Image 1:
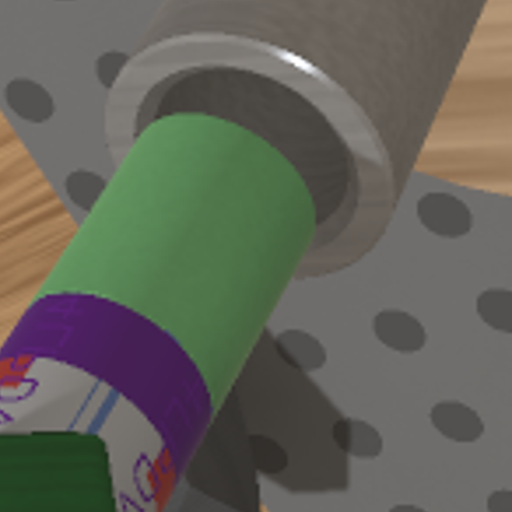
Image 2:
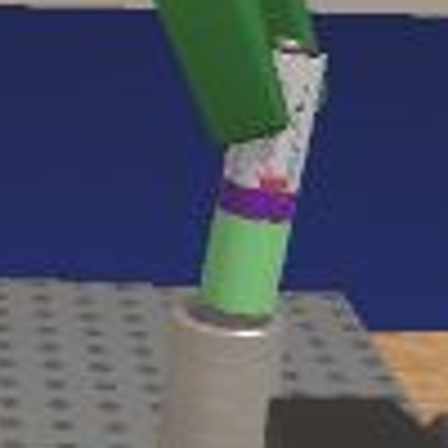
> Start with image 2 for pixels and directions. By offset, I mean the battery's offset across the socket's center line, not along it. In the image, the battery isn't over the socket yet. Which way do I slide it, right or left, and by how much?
Left, 1 mm
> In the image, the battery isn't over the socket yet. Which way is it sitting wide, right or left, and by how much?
Right, 1 mm
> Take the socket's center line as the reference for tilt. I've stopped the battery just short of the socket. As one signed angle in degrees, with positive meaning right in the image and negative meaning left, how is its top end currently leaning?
5.1°
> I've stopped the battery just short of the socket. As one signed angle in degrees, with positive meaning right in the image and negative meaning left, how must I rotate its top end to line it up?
-5.1°
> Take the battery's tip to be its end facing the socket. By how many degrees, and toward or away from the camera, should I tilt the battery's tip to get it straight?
2.2 degrees, away from the camera.
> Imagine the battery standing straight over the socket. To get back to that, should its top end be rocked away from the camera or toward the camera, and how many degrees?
Toward the camera, 2.2 degrees.
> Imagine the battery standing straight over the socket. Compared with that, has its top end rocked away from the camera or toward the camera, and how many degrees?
Away from the camera, 2.2 degrees.
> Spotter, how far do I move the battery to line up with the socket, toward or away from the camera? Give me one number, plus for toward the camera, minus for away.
+1 mm
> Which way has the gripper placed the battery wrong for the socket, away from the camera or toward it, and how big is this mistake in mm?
Away from the camera, 1 mm.
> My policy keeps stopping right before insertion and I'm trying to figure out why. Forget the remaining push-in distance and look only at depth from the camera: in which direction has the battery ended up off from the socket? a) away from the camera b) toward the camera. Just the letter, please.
a
